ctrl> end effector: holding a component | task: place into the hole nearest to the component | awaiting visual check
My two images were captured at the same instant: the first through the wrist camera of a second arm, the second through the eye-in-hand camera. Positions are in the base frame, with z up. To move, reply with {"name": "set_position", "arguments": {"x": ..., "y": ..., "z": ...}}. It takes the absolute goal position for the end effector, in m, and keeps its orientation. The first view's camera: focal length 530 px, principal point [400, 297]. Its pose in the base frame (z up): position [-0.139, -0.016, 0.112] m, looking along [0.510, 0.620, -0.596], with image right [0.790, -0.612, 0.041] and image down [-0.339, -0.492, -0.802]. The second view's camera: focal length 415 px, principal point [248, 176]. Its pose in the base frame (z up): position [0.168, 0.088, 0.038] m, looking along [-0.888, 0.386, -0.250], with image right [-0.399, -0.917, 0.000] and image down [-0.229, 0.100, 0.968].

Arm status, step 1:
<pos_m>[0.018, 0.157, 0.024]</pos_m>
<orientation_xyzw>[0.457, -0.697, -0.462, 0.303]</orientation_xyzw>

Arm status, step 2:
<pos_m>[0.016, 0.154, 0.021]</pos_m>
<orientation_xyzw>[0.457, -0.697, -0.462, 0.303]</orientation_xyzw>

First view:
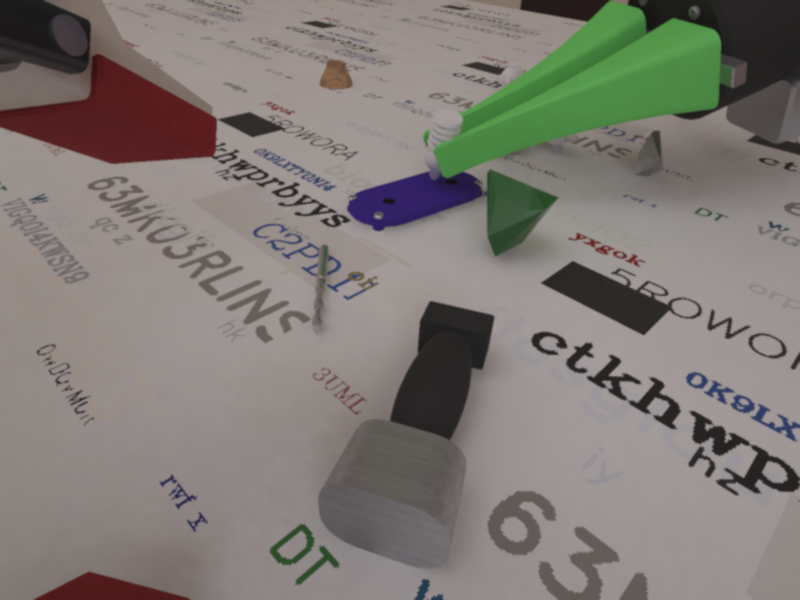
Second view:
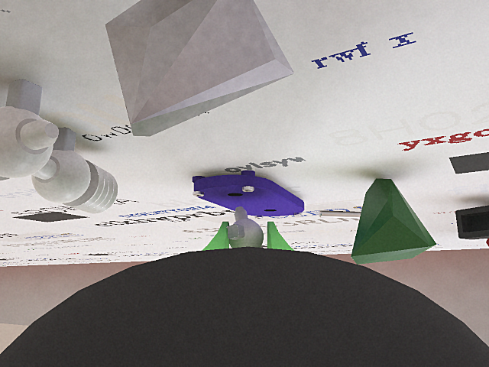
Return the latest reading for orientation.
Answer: [0.457, -0.697, -0.462, 0.303]

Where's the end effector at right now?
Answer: [0.016, 0.154, 0.021]
